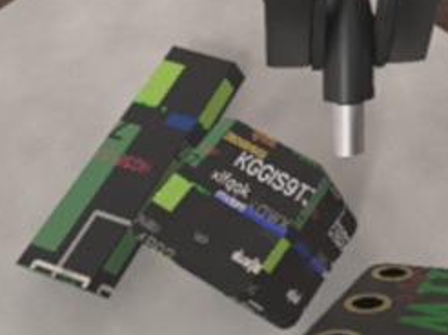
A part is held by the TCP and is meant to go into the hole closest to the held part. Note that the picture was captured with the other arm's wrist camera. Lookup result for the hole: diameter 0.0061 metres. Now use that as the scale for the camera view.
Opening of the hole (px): (367,303)
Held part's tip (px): (349,156)
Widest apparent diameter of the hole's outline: 33 px
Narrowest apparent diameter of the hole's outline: 13 px
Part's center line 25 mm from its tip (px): (348,23)
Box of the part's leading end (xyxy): [338, 153, 359, 159]
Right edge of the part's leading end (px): (359,155)
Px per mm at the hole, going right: 5.5
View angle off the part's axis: 73.7°
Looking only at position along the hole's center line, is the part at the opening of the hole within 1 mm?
No
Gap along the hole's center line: 26.7 mm
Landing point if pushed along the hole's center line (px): (338,303)
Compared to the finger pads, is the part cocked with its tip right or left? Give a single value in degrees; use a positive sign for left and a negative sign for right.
0.0
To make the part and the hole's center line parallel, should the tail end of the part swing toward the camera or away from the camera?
Away
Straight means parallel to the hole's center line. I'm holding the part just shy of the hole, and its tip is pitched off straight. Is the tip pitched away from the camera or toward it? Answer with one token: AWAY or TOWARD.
AWAY
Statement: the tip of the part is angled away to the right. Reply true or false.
true
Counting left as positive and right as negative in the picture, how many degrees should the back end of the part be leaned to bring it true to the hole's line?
-3.8°
